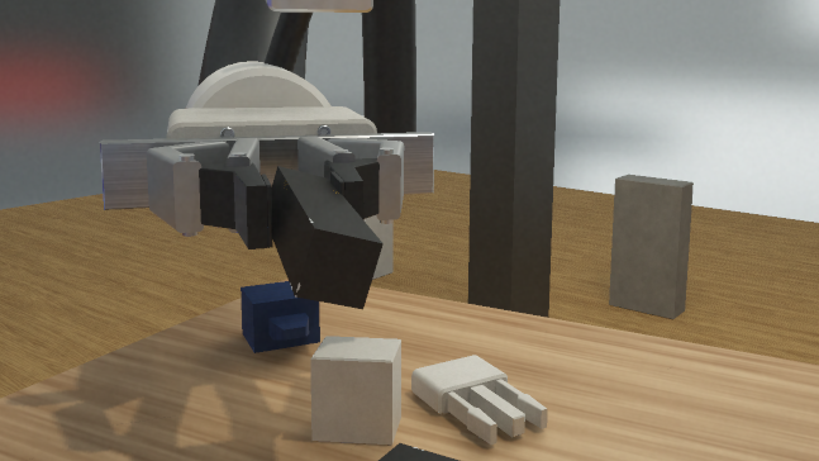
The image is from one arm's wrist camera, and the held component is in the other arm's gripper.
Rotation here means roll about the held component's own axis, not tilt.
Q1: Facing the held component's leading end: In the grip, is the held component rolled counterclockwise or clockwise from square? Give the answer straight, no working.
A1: Clockwise
